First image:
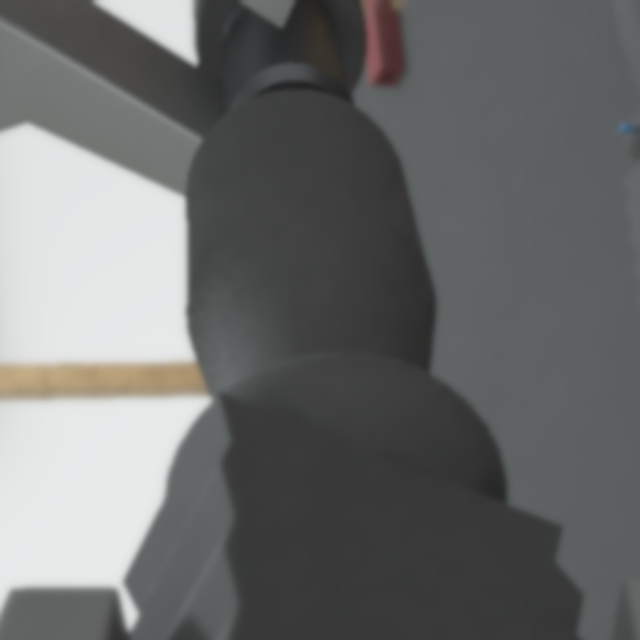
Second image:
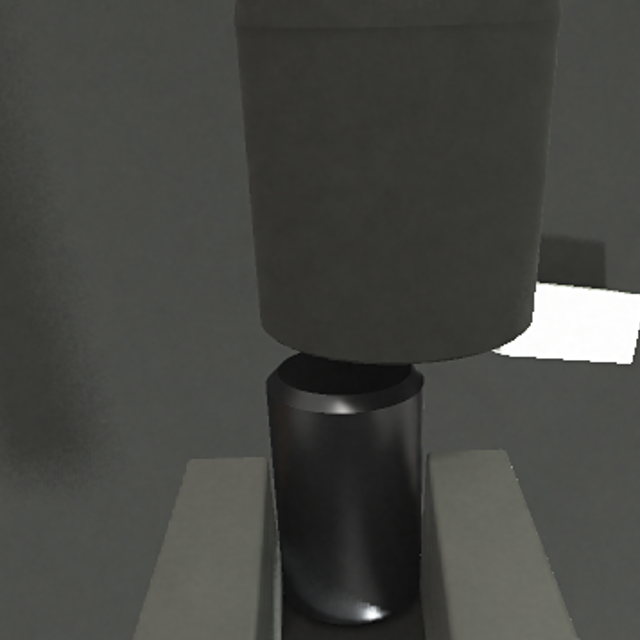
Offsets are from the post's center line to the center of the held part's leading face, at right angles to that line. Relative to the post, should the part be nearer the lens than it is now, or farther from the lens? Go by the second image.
Nearer
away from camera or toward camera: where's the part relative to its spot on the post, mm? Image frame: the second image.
away from camera, 2 mm
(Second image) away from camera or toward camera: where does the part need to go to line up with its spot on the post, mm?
toward camera, 2 mm
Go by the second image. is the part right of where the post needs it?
yes
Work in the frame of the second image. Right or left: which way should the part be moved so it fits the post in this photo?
left
